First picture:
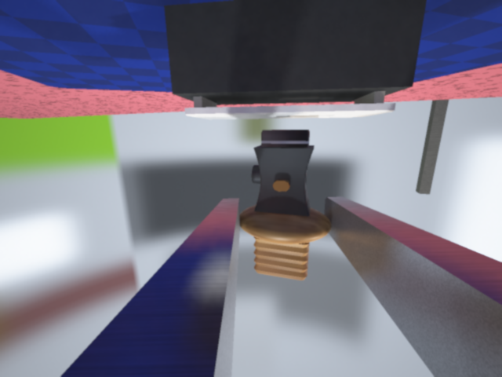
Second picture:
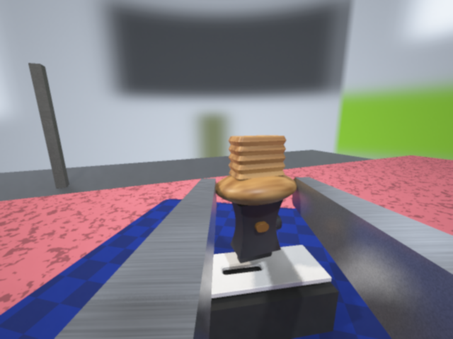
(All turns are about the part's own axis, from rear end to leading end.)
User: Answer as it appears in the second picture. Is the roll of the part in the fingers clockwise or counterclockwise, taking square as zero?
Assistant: Counterclockwise

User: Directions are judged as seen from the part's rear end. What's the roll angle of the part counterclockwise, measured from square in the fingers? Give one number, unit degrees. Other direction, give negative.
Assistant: 17.1
